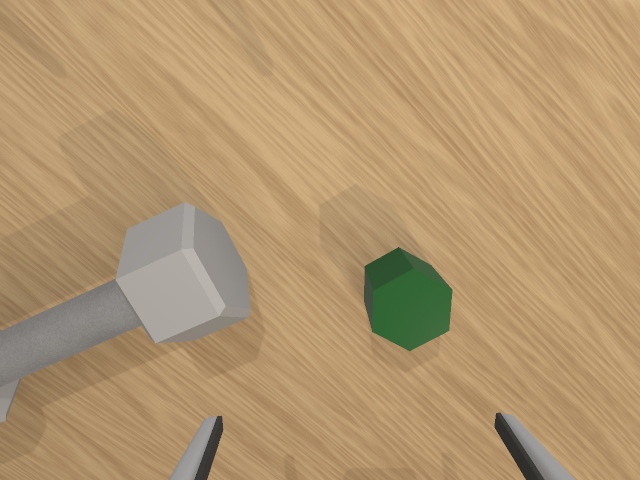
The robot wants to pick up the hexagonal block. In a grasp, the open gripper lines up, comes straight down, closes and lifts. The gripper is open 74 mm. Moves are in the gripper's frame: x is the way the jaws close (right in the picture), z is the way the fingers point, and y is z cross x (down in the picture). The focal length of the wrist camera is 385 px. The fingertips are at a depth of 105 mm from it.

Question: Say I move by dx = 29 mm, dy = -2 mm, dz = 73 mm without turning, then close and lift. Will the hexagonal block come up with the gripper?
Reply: Yes.

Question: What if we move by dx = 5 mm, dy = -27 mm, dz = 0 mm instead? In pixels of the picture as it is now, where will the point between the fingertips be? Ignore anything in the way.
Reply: [380, 332]

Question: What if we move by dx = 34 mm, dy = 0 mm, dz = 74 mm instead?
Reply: [416, 304]

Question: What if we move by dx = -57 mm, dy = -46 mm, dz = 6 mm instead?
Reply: [137, 256]

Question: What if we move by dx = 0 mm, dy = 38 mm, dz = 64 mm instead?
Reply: [343, 391]
